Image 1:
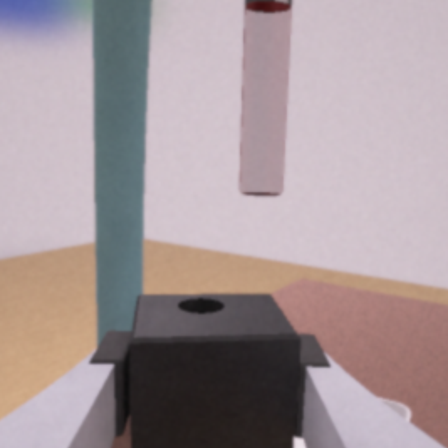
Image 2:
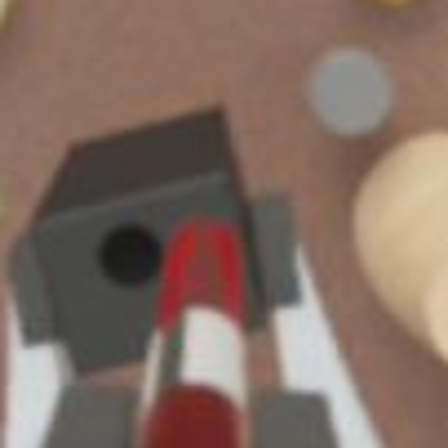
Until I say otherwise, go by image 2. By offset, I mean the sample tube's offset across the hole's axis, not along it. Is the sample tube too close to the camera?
Yes.
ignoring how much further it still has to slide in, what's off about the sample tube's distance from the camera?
it's too close
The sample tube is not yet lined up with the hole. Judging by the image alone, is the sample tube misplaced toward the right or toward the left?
Toward the right
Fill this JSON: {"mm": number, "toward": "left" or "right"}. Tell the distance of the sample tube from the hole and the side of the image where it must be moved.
{"mm": 12, "toward": "left"}
